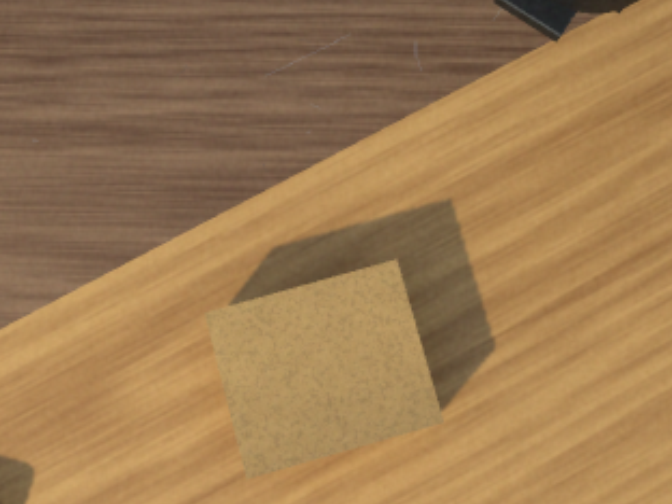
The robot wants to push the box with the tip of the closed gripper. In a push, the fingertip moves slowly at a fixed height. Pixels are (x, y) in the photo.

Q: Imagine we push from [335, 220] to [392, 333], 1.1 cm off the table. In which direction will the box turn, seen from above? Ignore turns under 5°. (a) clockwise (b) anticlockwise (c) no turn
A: a
